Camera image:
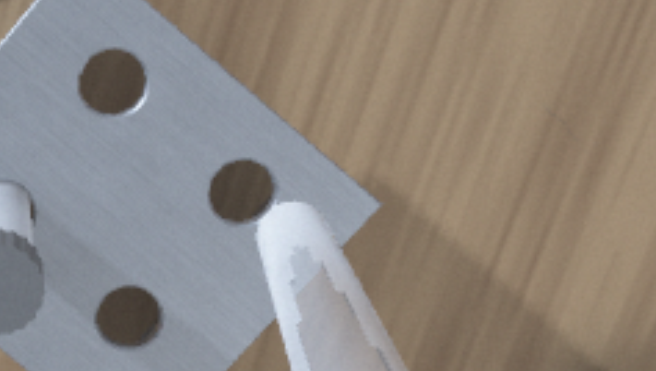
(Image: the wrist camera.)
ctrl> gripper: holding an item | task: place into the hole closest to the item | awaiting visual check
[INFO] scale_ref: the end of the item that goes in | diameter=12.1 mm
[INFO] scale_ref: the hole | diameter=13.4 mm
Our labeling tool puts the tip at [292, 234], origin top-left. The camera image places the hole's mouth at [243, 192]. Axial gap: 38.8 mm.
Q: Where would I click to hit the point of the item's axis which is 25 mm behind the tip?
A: [307, 271]

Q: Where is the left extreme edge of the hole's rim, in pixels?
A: [209, 192]

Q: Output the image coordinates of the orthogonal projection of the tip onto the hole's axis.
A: [284, 235]

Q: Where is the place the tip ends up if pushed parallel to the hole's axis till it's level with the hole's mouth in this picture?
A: [249, 192]

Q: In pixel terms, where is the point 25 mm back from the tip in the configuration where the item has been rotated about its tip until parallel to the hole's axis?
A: [328, 271]

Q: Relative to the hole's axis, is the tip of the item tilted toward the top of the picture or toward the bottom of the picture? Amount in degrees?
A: 0°

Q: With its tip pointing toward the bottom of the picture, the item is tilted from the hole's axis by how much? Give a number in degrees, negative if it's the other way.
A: 0

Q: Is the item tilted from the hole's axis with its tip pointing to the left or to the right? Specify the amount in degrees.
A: 7° right

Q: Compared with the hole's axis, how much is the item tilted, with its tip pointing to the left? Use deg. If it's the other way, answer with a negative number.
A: -7

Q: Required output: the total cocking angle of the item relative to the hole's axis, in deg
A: 7
